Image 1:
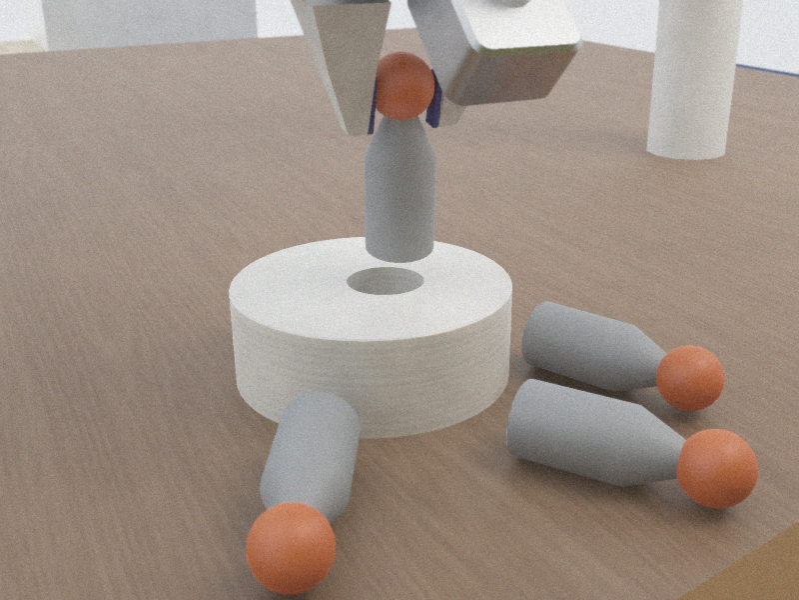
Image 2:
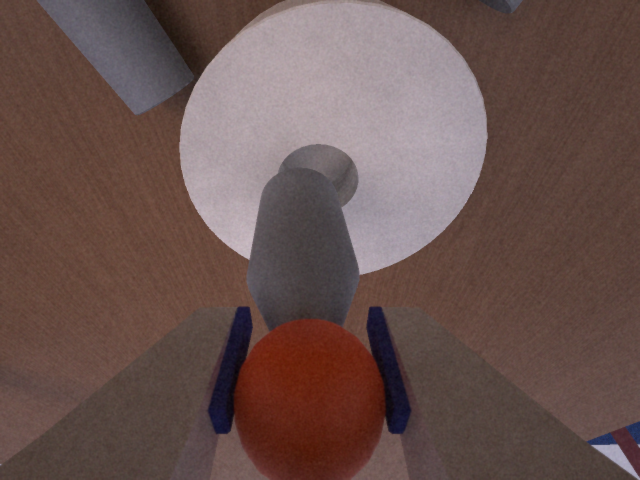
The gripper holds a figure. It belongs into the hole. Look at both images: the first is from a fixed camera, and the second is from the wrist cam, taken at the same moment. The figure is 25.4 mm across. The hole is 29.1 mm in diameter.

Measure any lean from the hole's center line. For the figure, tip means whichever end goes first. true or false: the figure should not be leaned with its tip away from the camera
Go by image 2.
true
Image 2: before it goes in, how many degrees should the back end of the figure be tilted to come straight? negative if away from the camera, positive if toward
-8°
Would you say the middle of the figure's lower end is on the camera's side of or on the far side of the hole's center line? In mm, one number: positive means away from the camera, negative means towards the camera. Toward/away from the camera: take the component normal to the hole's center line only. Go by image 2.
0.4
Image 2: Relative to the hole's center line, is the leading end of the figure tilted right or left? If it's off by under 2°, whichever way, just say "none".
Left
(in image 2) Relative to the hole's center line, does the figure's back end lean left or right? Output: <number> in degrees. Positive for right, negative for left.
3
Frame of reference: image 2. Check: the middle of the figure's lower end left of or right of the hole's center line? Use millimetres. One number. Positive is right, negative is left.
-6.2
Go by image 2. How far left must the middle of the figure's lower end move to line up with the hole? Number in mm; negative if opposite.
-6.2
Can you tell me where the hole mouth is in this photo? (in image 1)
(385, 280)
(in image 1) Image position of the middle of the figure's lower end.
(399, 247)
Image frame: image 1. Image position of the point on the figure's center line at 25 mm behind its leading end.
(400, 185)
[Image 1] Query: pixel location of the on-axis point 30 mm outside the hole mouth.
(384, 202)
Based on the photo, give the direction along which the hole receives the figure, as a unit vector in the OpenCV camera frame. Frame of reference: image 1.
[0.01, 0.92, 0.38]
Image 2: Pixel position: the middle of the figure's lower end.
(299, 204)
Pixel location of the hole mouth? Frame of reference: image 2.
(317, 182)
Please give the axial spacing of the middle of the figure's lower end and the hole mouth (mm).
11.9
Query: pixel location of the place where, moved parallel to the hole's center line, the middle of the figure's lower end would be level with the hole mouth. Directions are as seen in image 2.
(300, 184)
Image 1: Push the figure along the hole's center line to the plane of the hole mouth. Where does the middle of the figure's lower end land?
(399, 277)
